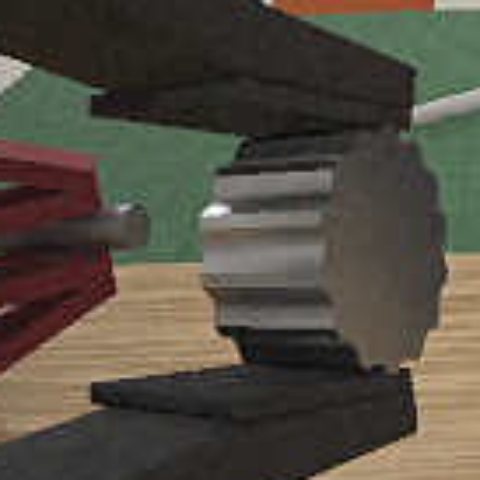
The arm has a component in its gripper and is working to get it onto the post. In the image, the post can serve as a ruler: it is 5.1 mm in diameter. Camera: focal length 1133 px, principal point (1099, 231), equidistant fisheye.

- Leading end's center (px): (272, 252)
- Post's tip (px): (137, 226)
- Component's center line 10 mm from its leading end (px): (346, 250)
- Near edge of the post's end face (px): (123, 226)
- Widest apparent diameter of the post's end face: 46 px
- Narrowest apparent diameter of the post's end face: 28 px
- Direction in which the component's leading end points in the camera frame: [-1.00, 0.02, -0.05]
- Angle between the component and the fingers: 93°

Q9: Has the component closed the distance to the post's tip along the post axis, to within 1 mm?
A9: No
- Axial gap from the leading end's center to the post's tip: 2.19 cm
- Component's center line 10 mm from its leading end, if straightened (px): (349, 250)
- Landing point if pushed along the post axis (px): (127, 255)

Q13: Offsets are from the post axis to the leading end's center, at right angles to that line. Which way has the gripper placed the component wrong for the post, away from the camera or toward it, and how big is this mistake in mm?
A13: Toward the camera, 2.0 mm.

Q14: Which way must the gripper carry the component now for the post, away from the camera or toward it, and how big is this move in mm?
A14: Away from the camera, 2.0 mm.

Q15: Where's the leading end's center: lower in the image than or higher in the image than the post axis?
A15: Lower
